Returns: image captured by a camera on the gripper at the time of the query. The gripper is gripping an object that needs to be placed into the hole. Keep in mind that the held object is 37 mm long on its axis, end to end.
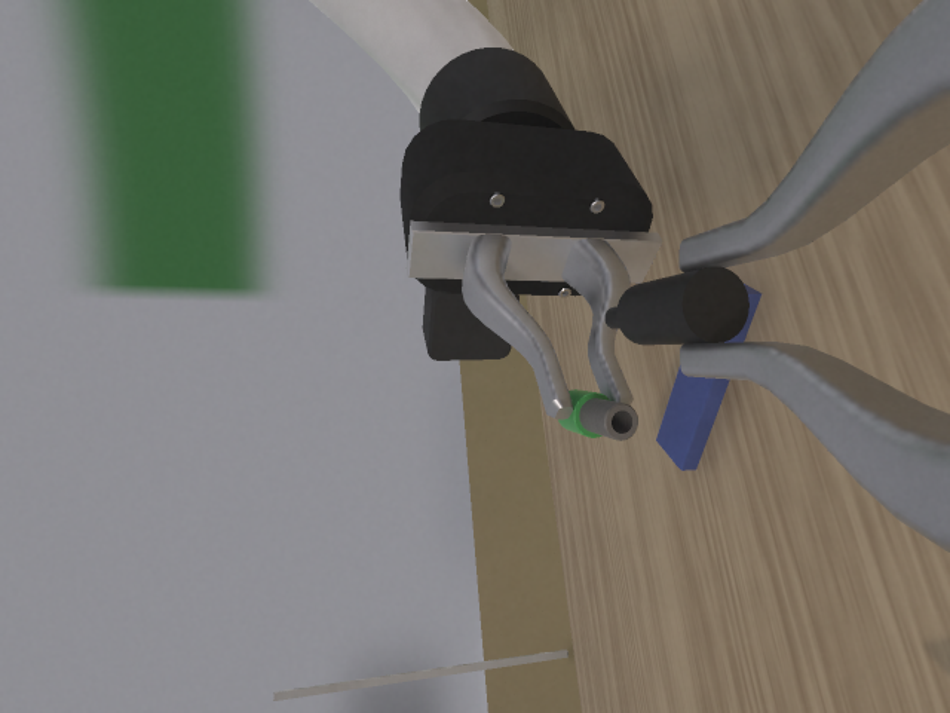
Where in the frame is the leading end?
[614, 318]
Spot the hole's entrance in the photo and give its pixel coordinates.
[622, 422]
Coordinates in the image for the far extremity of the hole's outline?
[632, 422]
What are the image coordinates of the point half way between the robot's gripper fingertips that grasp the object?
[692, 308]
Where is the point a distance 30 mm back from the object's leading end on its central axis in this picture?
[691, 307]
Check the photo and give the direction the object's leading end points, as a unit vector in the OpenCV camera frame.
[-0.23, 0.00, 0.97]
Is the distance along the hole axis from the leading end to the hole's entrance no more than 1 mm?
yes
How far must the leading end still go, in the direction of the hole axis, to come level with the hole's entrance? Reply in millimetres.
0 mm
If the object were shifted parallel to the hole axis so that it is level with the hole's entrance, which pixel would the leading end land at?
[614, 318]
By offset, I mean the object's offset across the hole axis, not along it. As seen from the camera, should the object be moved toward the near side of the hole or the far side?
far
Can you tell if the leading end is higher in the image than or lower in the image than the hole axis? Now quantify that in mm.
higher, 24 mm
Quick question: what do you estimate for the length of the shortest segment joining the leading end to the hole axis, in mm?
25 mm
